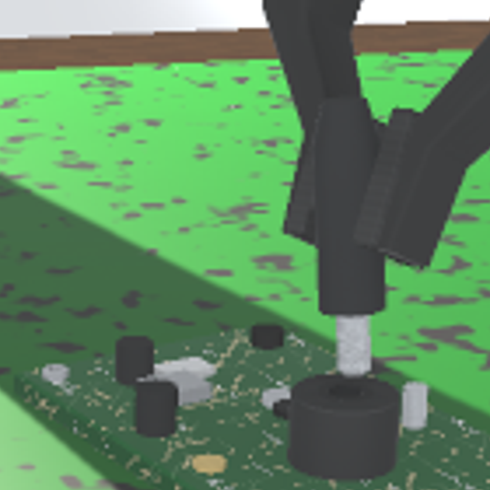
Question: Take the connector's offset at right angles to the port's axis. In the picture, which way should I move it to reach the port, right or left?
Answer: left

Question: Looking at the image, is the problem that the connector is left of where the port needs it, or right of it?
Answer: It's right of it.

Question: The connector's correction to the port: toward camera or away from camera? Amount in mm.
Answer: Toward camera, 7.9 mm.

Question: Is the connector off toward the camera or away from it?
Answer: away

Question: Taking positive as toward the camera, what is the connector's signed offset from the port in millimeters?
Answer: -7.9 mm

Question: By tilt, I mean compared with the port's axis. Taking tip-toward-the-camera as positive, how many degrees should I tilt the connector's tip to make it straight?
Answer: -5 degrees

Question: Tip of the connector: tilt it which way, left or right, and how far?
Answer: 5° to the left

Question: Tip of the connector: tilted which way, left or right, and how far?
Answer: 5° to the right

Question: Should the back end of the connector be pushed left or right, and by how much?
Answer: Right, 5°
